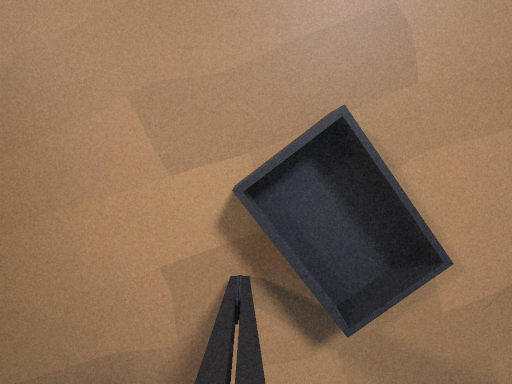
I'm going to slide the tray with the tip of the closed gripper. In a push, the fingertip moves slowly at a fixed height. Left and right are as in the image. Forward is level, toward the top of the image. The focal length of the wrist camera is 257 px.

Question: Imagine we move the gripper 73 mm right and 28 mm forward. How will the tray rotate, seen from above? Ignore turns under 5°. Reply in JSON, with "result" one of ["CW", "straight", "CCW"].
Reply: {"result": "CCW"}

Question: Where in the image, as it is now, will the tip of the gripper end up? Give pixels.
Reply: (357, 241)
